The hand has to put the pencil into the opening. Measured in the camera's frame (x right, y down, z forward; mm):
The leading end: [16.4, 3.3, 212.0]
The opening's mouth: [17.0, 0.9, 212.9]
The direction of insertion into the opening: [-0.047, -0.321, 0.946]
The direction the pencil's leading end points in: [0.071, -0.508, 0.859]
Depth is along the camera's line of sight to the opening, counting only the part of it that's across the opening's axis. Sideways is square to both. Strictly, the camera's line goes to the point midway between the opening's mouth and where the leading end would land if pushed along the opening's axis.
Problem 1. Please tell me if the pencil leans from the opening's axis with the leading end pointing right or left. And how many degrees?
10 degrees right
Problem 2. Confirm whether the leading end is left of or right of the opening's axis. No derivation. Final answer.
left
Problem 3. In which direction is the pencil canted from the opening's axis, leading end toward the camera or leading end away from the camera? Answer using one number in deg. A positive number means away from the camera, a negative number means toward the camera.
-9
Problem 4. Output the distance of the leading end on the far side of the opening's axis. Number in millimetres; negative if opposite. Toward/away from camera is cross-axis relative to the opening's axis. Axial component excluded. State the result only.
2
